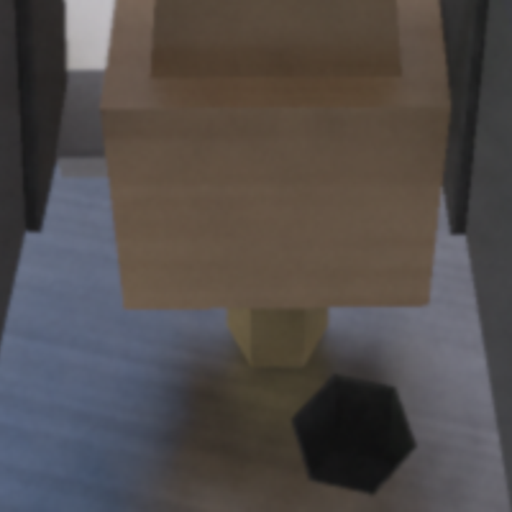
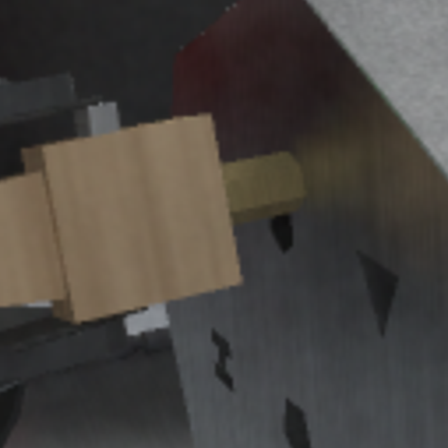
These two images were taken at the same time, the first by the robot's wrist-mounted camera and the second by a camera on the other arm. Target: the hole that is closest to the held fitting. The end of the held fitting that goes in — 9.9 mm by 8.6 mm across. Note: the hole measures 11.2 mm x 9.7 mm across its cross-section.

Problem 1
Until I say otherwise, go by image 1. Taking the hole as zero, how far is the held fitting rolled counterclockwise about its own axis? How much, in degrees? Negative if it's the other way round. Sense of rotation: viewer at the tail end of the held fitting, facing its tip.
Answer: 14
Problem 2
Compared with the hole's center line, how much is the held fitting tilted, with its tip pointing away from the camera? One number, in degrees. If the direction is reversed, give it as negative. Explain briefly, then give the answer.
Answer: Tip at x=278, y=328
30 mm back along its center line: x=277, y=130
If it were straight, that would be at x=271, y=139
The difference has a component of 8.8 px farther from the camera
At about 9.77 px/mm, that's 8.8 / 9.77 = 0.9 mm
Its tail end leans asin(0.9 / 30) = 2° that way, so its tip points closer to the camera
Answer: -2
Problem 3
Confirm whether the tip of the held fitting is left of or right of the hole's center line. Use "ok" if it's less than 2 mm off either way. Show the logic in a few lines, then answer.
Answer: Tip at x=278, y=328, hole at x=353, y=432
Gap along the axis ≈ 0.3 mm
Pushed straight in, it lands at x=278, y=329
Its miss has a component of 74.8 px left
Scale that way ≈ 10.53 px/mm
Offset = 74.8 / 10.53 = 7.1 mm
Answer: Left
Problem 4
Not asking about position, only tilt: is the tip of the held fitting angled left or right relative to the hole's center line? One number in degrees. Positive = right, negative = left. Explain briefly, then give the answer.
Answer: Tip at x=278, y=328
30 mm back along its center line: x=277, y=130
If it were straight, that would be at x=271, y=139
The difference has a component of 5.6 px right
At about 11.82 px/mm, that's 5.6 / 11.82 = 0.5 mm
Its tail end leans asin(0.5 / 30) = 1° that way, so its tip points left
Answer: -1
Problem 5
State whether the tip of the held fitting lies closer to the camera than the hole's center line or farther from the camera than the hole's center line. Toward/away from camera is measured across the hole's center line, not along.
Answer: Farther
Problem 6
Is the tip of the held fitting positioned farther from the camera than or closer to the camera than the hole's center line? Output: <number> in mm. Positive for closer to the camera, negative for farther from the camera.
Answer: -10.3
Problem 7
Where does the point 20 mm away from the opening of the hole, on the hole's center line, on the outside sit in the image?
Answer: x=357, y=316
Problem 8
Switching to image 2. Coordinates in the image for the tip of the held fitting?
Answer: x=293, y=180
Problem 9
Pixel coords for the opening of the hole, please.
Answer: x=280, y=221
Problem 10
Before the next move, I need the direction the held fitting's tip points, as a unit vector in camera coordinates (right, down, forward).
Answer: [0.91, -0.18, 0.37]
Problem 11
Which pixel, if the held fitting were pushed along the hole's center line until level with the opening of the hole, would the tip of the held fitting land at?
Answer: x=295, y=180
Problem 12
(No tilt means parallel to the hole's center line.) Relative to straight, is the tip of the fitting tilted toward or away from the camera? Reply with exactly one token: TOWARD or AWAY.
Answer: AWAY
